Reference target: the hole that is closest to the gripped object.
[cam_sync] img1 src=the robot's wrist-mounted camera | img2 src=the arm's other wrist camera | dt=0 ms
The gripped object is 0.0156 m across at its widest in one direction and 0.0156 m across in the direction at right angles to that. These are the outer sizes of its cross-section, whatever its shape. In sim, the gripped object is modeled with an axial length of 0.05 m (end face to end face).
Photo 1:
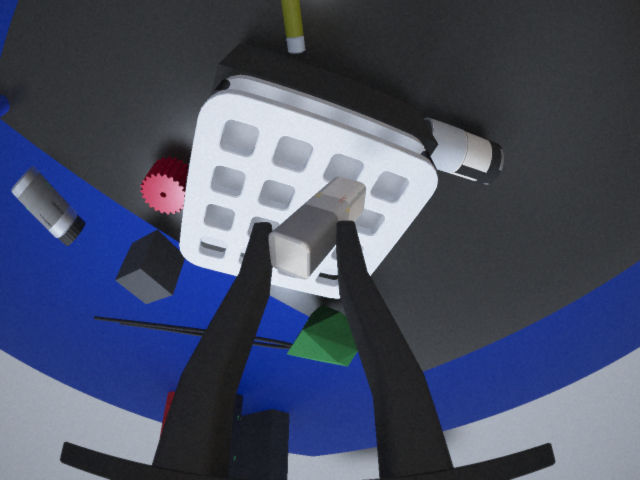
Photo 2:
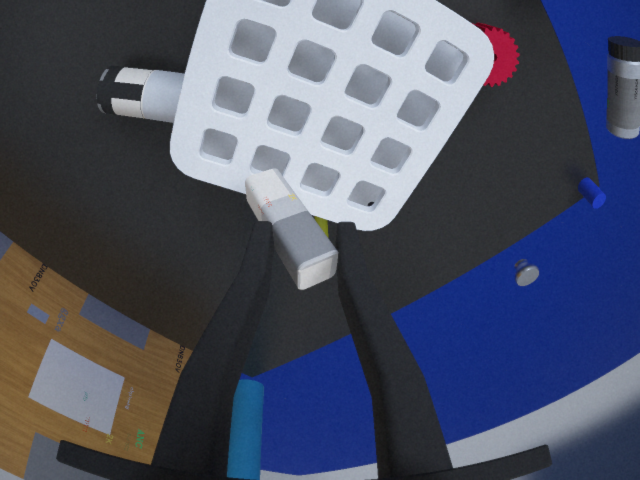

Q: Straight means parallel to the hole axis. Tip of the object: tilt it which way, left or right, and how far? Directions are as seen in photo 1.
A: 26° to the left
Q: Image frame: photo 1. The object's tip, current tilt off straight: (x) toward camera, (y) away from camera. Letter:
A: y
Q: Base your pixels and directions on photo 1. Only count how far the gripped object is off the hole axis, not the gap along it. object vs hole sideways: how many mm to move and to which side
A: 1.2 mm, left
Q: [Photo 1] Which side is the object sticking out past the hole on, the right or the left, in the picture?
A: right
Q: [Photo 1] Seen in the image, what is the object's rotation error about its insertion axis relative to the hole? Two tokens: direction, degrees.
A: anticlockwise 22
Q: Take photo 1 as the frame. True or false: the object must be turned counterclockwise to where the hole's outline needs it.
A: False
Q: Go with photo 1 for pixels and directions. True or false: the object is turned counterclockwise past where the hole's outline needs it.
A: True
